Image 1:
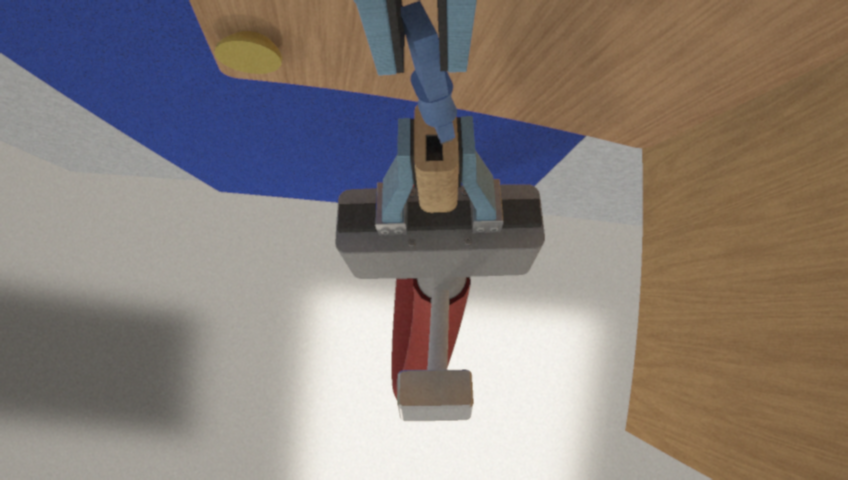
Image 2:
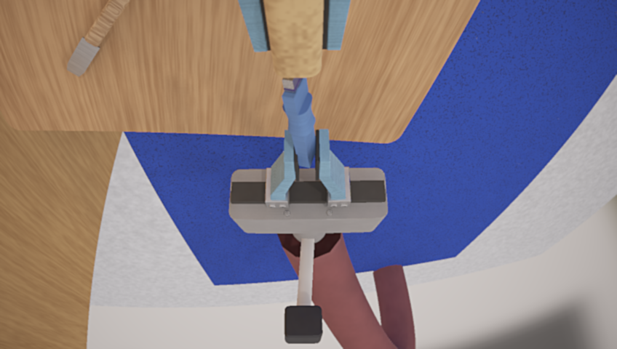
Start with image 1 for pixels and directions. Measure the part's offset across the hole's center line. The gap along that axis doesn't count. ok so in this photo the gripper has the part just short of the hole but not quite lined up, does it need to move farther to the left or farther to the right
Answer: farther to the left

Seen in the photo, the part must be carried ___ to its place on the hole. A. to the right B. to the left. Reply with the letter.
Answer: B

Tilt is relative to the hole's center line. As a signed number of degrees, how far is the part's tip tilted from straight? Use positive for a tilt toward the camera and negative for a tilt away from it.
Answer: -7.8°

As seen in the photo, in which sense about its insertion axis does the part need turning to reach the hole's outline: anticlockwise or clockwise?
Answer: clockwise

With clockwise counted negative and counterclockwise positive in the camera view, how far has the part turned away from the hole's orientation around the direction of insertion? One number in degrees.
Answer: +18.6°

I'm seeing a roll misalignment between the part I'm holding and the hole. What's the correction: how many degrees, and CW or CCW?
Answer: 18.6° CW

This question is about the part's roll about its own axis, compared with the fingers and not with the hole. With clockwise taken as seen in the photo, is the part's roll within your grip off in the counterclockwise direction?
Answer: Yes

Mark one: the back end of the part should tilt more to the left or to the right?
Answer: right
